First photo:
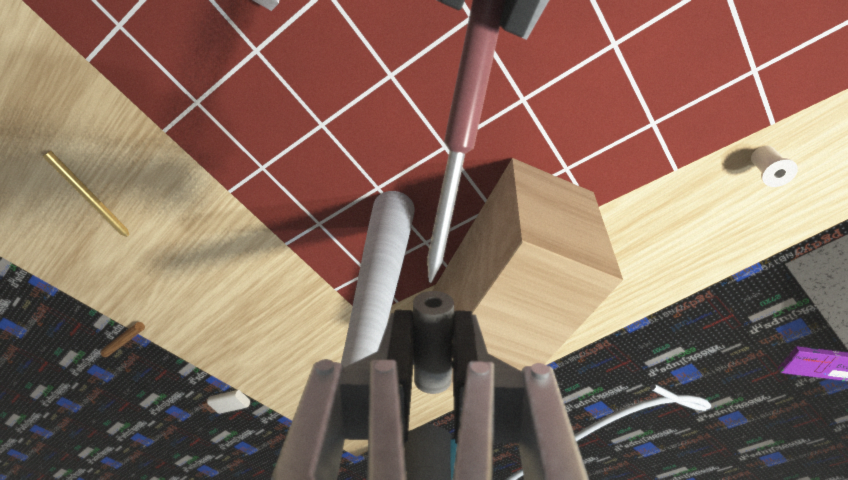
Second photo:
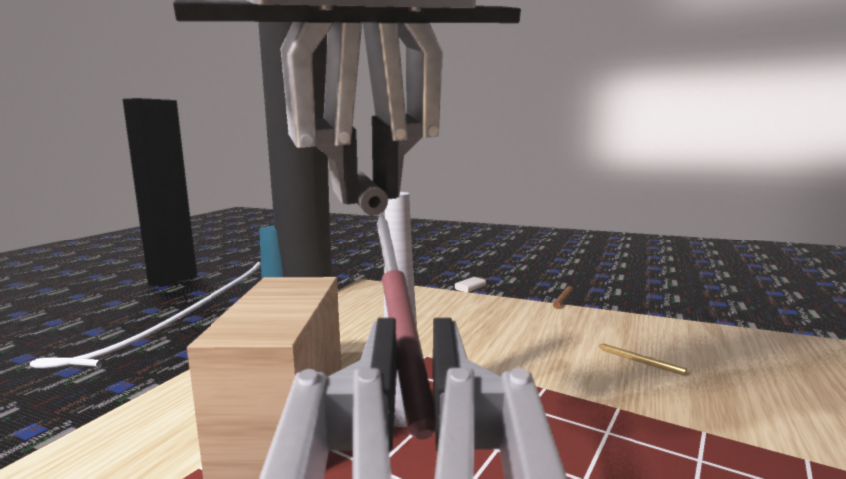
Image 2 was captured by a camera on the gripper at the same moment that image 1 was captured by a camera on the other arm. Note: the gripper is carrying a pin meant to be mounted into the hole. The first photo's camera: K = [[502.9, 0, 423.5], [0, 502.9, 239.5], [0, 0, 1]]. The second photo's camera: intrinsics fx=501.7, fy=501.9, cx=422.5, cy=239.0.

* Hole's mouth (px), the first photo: (433, 302)
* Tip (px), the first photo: (430, 281)
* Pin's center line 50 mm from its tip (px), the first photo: (464, 116)
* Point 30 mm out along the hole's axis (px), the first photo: (434, 212)
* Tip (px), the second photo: (380, 213)
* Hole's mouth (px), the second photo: (374, 201)
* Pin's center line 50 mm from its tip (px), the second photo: (396, 294)
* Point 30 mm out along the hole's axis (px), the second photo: (397, 224)
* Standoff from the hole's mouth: 5 mm
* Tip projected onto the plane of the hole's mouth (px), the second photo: (377, 209)
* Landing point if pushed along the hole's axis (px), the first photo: (430, 295)
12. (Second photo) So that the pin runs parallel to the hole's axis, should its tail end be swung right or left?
Right
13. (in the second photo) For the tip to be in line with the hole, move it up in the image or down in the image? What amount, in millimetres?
Up, 4 mm
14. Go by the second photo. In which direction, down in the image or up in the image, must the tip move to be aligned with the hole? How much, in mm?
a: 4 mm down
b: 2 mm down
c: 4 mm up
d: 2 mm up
c
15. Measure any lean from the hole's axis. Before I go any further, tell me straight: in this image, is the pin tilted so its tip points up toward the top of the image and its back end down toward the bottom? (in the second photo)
Yes
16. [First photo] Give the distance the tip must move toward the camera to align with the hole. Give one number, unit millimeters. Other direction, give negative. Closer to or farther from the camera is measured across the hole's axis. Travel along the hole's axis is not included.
+4
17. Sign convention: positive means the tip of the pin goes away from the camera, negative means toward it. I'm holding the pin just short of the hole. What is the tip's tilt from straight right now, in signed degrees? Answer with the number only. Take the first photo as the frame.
-16.2
